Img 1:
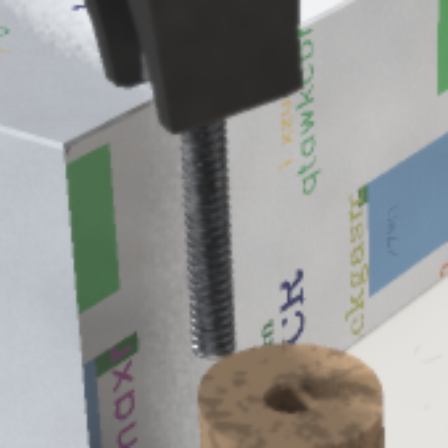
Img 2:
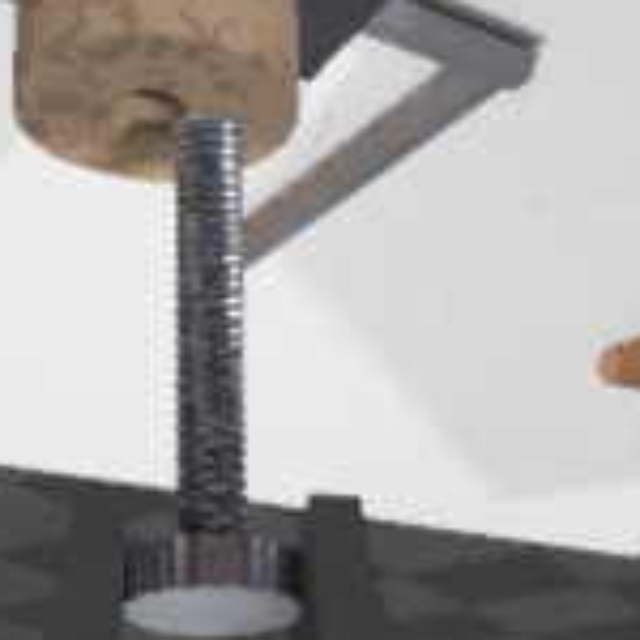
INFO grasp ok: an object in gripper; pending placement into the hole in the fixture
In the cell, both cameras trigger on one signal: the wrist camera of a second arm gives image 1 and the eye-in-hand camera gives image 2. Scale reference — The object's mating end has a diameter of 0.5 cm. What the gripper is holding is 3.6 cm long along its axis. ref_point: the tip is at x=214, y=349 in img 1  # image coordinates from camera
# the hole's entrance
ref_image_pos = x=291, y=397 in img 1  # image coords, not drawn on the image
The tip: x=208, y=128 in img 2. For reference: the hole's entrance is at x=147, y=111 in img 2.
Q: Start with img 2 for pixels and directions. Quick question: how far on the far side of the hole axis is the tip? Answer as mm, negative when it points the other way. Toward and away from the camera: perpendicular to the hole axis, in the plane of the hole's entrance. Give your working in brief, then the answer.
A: Img 2: tip at x=208, y=128, hole at x=147, y=111
Img 1: tip at x=214, y=349, hole at x=291, y=397
Let g be the gap along the axis, d the offset away from img 2's camera, and s the offset to the right in img 2
s ≈ 4.6 mm
In img 2 it looks 1.2 mm out along the axis: 0.84 g + 0.54 d - 0.01 s = 1.2
In img 1 it looks -8.3 mm across the axis (right is positive): 0.88 d - 0.47 s = -8.3
Solving: g = 6.0 mm, d = -7.0 mm
So: -7.0
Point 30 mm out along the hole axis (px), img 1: x=284, y=149
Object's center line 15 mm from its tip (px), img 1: x=208, y=227
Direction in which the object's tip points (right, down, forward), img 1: [0.08, 0.91, 0.40]
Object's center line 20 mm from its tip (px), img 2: x=210, y=380
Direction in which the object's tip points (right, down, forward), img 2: [0.01, -0.93, 0.37]
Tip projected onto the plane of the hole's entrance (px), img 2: x=207, y=60
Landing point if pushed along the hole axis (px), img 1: x=216, y=395
